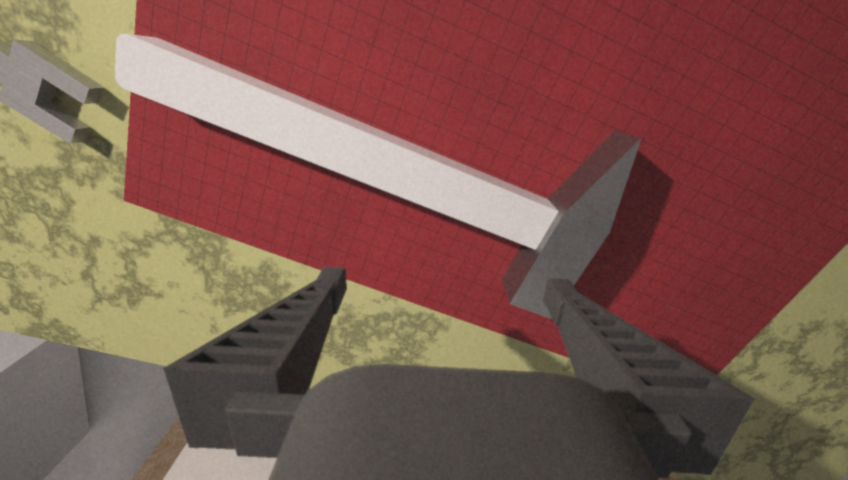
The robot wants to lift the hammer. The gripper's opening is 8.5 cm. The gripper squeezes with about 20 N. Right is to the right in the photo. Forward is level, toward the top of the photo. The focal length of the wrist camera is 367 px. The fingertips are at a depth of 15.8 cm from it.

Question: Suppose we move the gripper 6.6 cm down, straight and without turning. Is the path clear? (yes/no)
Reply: no
